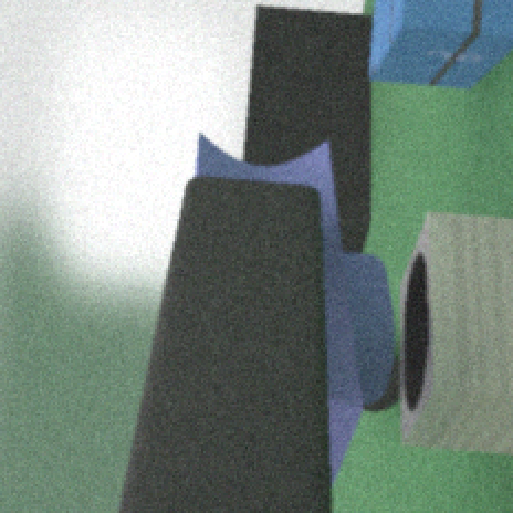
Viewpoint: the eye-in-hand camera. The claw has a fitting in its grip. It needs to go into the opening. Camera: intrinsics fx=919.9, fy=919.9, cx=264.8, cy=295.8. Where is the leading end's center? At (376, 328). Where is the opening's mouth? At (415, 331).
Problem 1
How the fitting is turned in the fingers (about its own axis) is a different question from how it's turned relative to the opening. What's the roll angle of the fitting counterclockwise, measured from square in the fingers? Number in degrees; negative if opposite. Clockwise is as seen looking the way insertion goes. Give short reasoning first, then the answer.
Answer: Across its leading end, its midline runs from (367, 273) to (385, 388)
Square in the fingers, that would run from (364, 284) to (389, 377)
So it's rolled about 12° clockwise
Answer: -12

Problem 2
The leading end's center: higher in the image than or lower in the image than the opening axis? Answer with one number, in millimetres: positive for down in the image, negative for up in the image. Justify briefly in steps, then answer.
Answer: Leading end at (376, 328), opening at (415, 331)
Gap along the axis ≈ 6.8 mm
Pushed straight in, it lands at (415, 331)
Its miss has a component of 0.2 px down in the image
Scale that way ≈ 5.74 px/mm
Offset = 0.2 / 5.74 = 0.0 mm
Answer: 0.0

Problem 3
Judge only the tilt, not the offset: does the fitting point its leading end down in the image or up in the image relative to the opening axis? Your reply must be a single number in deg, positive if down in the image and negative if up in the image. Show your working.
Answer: Leading end at (376, 328)
10 mm back along its center line: (319, 324)
If it were straight, that would be at (319, 323)
The difference has a component of 1.0 px down in the image
At about 5.77 px/mm, that's 1.0 / 5.77 = 0.2 mm
Its tail end leans asin(0.2 / 10) = 1° that way, so its leading end points up in the image
Answer: -1

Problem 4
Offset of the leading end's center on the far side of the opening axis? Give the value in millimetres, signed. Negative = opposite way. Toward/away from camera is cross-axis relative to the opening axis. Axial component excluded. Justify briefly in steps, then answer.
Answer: Leading end at (376, 328), opening at (415, 331)
Gap along the axis ≈ 6.8 mm
Pushed straight in, it lands at (415, 331)
Its miss has a component of 0.1 px away from the camera
Scale that way ≈ 1.08 px/mm
Offset = 0.1 / 1.08 = 0.1 mm
Answer: +0.1

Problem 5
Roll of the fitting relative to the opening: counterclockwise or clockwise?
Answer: counterclockwise

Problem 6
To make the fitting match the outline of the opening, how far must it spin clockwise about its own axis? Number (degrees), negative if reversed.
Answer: +13

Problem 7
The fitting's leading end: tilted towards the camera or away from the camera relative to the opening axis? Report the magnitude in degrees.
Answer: away, 6°

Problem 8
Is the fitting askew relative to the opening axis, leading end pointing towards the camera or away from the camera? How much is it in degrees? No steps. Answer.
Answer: away, 6°
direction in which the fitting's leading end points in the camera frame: [0.99, 0.07, 0.14]
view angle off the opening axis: 79°
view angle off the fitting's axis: 75°
